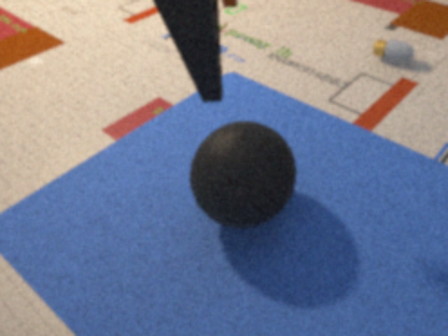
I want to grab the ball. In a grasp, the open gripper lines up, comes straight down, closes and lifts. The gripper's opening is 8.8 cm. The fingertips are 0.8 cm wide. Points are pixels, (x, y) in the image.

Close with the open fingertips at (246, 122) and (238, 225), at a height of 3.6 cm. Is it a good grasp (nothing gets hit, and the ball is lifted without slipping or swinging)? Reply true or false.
true
